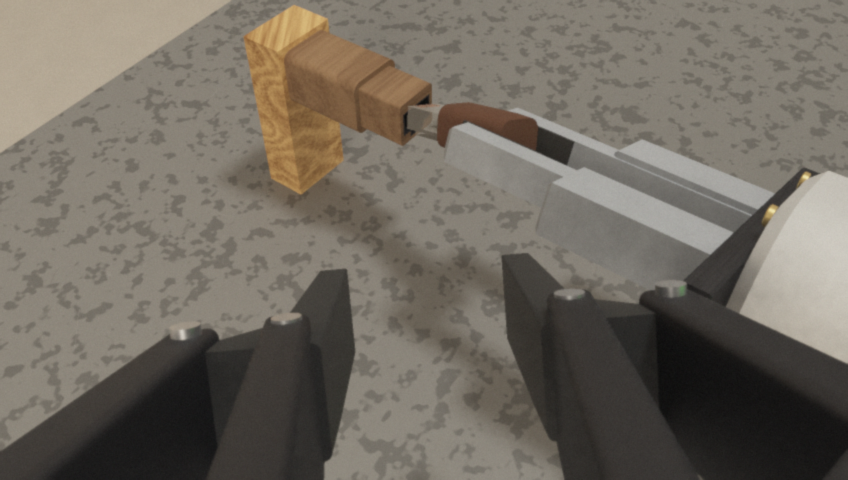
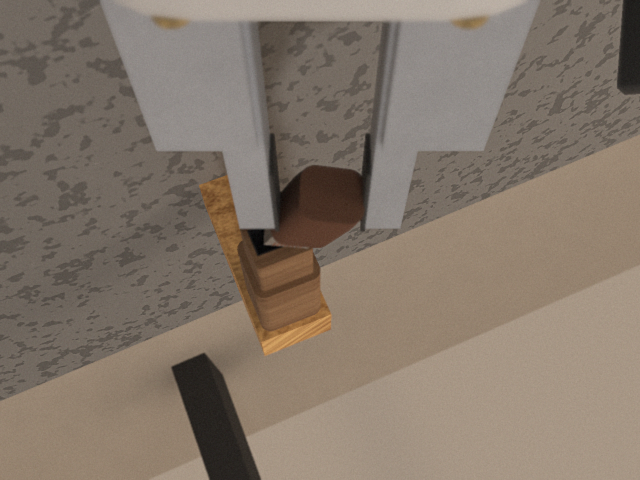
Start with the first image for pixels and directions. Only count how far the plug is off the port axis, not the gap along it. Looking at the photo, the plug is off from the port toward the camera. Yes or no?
Yes
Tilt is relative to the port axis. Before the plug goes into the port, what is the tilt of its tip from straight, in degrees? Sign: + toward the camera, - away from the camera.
-20°
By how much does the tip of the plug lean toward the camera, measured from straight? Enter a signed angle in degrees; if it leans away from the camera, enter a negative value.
-20°
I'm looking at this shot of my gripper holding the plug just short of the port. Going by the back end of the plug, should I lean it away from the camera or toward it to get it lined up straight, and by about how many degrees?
Away from the camera, 20°
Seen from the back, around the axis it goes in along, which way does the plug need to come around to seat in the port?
Counterclockwise
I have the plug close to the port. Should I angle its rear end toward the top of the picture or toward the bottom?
Bottom
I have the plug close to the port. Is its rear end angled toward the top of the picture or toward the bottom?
Top
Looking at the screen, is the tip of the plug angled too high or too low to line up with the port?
Too low
